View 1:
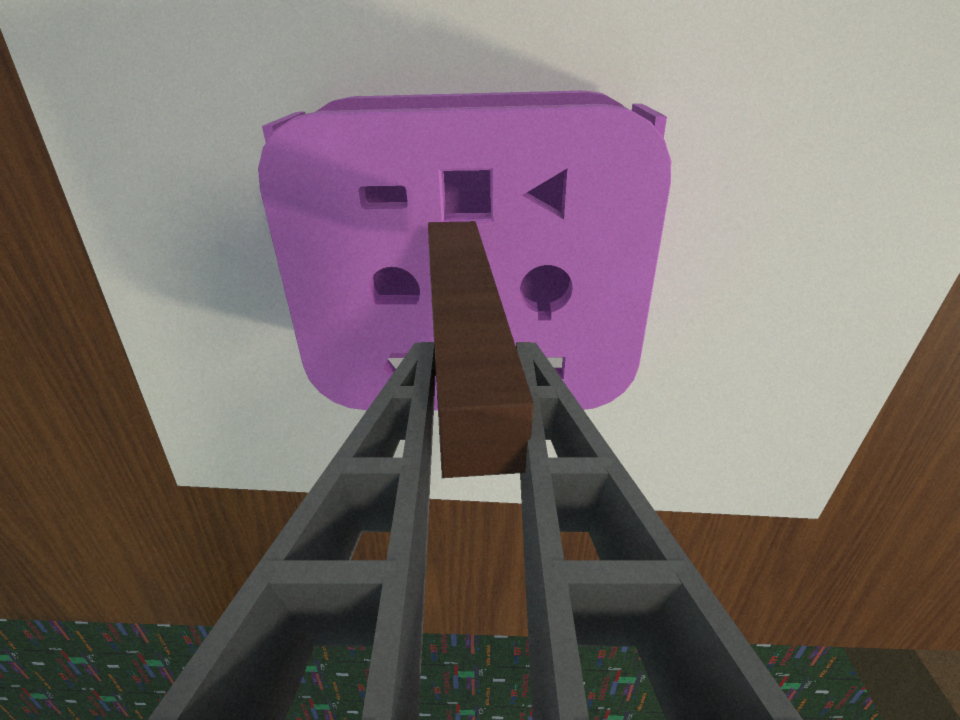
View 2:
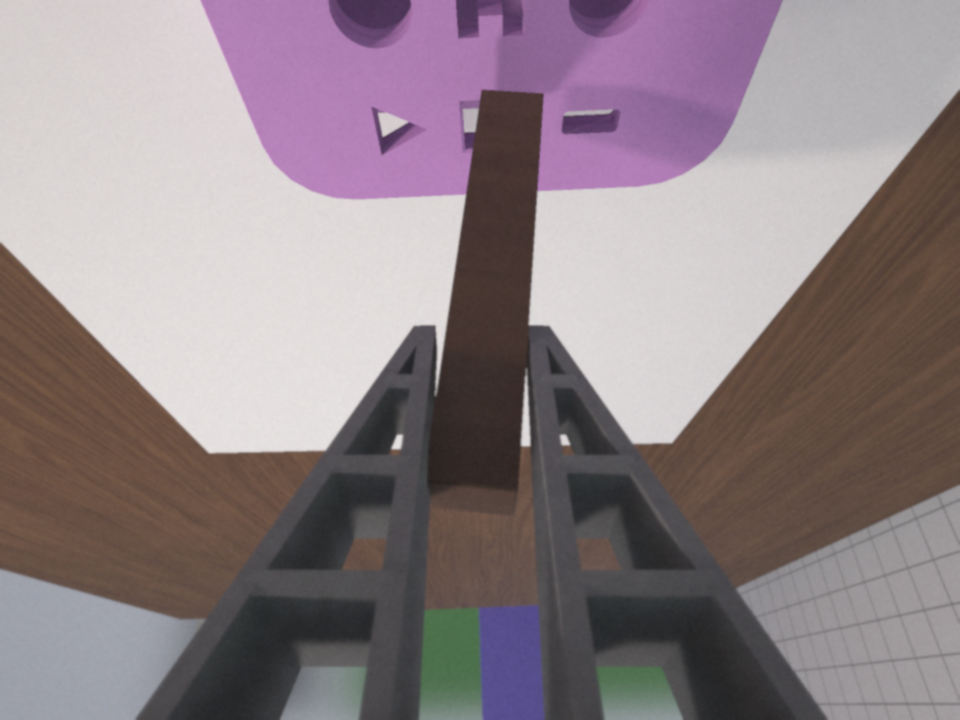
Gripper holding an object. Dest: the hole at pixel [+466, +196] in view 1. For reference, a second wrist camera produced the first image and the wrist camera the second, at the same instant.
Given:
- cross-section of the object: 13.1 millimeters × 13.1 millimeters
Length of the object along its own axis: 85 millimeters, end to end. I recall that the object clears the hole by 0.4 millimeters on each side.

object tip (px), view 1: (452,244)
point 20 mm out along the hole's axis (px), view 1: (462,217)
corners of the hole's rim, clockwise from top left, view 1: (441,171), (490,170), (490,219), (443,220)
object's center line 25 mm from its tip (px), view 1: (458,279)
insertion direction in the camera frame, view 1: [0.04, -0.54, 0.84]
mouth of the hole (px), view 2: (491,126)
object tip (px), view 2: (511,117)
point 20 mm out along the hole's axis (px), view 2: (496,184)
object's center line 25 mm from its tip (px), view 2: (502,200)
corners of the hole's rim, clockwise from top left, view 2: (462,103), (521,100), (519,148), (465,150)
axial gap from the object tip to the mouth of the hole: 10.5 mm
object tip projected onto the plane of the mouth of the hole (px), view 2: (508,87)
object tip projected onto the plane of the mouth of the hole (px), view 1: (454,232)
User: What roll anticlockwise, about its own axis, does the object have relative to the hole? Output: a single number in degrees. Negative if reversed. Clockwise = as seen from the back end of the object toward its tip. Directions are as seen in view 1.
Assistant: -2
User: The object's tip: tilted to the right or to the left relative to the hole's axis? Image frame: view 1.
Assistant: left
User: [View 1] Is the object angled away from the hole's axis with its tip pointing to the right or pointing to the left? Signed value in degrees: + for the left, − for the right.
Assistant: 7
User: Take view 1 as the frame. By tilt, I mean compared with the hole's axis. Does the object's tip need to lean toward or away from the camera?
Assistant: It needs to lean toward the camera.
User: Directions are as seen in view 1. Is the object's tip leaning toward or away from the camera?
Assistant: It's leaning away from the camera.
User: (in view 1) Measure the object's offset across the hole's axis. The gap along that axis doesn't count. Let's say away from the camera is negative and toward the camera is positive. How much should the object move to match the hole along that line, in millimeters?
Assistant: +11.1 mm
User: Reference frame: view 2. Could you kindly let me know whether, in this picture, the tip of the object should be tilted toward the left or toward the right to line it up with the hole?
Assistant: The tip should be tilted toward the left.
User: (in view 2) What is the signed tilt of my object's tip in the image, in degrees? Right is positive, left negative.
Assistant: 8°
